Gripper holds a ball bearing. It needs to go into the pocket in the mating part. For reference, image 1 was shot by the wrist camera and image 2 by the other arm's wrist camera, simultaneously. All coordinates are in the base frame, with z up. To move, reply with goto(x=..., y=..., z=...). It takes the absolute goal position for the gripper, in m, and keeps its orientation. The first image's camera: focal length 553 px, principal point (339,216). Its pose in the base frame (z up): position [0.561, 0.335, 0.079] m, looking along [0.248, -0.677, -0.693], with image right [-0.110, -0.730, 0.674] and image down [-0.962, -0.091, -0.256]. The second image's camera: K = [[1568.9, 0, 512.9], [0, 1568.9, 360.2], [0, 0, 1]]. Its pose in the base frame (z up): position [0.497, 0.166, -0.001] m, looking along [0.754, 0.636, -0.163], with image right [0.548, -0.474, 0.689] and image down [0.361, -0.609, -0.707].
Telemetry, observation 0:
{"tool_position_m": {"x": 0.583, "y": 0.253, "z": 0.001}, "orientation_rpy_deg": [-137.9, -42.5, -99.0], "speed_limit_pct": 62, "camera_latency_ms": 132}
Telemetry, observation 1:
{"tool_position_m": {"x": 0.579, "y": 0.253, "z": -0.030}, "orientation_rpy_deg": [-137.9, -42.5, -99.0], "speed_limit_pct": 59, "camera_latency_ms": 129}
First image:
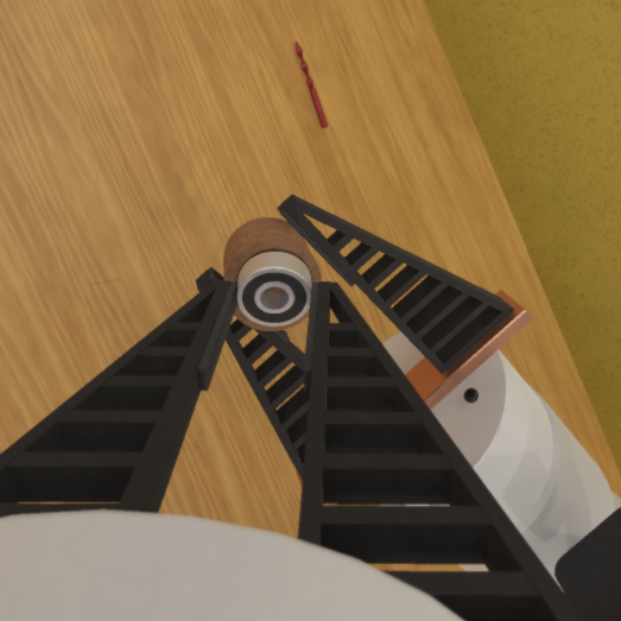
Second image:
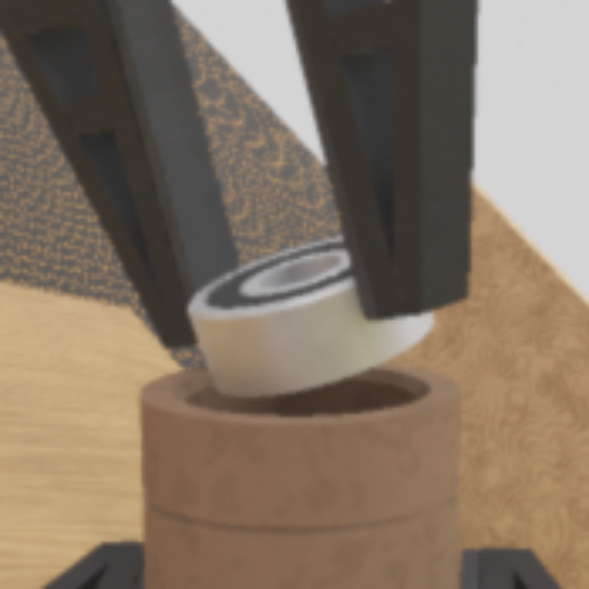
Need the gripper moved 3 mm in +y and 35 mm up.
goto(x=0.579, y=0.256, z=0.005)

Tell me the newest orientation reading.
[-137.9, -42.5, -99.0]

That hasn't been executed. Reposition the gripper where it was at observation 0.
goto(x=0.583, y=0.253, z=0.001)
